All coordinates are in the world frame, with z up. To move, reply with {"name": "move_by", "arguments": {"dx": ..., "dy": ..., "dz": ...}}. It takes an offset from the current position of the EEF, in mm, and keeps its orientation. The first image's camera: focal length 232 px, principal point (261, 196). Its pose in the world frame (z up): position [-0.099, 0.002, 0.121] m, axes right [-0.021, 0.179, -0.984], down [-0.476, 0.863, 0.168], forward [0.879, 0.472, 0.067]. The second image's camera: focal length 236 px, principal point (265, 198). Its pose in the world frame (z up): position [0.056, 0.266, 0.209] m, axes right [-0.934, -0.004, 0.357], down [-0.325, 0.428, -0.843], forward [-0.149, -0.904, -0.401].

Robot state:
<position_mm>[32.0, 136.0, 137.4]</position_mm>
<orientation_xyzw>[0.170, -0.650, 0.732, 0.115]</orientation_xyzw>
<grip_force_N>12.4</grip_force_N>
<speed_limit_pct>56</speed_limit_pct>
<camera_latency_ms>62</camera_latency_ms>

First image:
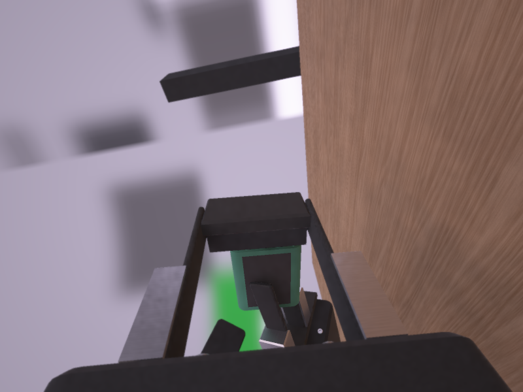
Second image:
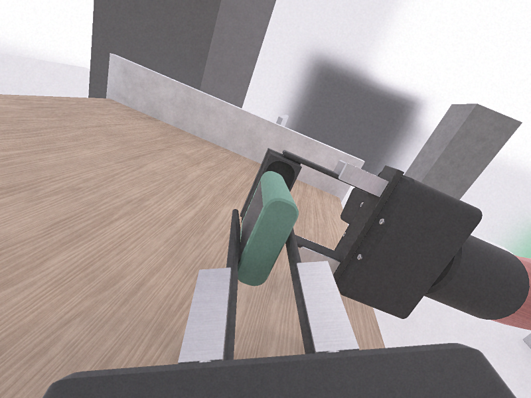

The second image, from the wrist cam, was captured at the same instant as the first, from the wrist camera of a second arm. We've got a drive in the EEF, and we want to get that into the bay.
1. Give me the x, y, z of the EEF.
[32.0, 136.0, 137.4]
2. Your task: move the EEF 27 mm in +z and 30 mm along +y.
{"name": "move_by", "arguments": {"dx": 0.0, "dy": 30.0, "dz": 27.0}}
